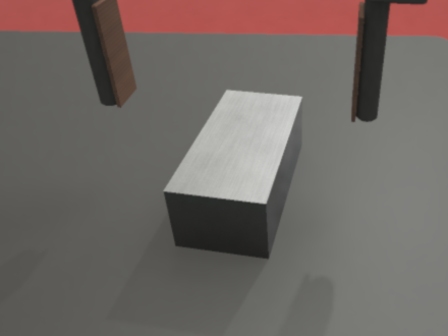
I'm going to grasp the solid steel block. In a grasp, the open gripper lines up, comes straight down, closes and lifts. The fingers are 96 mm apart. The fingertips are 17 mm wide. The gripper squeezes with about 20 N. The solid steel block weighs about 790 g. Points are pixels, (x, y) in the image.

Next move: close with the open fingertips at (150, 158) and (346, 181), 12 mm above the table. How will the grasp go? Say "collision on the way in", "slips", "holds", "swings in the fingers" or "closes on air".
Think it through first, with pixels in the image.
Way in: clear.
The fingers overlap it by 19 mm from their tips.
Width at the pads: 40 mm
Once gripped, the pads press on it head-on.
Weight: about 790 g
Center of mass: (245, 163), 1 mm horizontally from the middle of where it's gripped
The pads can hold that.
Answer: holds
